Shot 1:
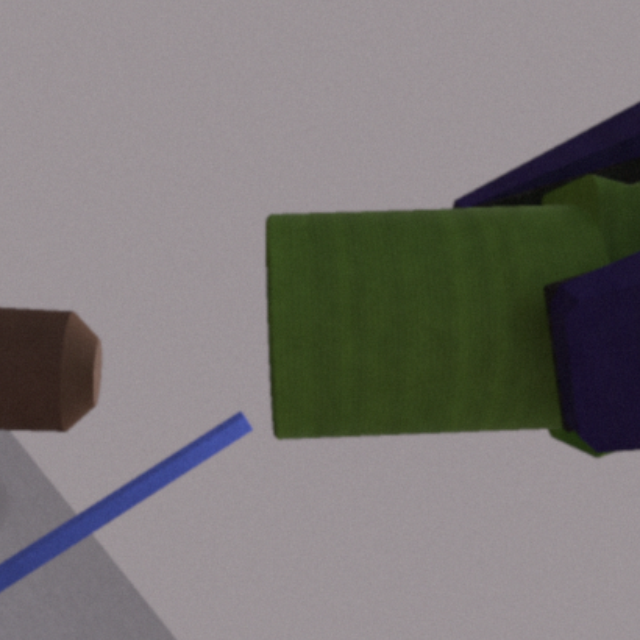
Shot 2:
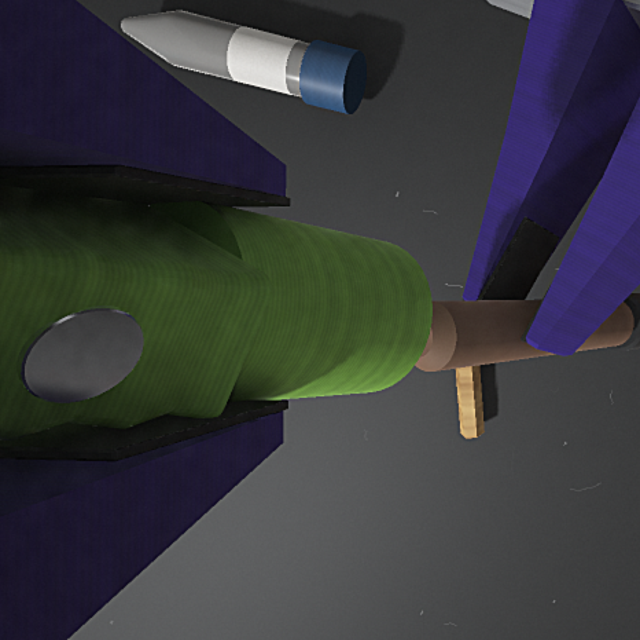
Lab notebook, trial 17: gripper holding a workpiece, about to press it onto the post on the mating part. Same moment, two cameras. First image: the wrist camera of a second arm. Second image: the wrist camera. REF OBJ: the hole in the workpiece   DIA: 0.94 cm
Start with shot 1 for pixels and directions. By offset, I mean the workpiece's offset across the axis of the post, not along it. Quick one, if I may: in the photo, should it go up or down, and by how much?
Down, 3.8 mm

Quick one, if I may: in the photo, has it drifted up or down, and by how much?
Up, 3.8 mm

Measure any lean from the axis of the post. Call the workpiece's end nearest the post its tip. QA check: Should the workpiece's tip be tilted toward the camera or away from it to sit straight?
The tip should be tilted 8° toward the camera.

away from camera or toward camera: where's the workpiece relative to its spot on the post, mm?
toward camera, 5.2 mm

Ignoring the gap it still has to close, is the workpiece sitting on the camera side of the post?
Yes

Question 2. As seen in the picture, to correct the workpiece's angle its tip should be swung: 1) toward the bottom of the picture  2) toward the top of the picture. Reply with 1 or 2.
2

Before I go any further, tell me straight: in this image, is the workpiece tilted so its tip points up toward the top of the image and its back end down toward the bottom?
No
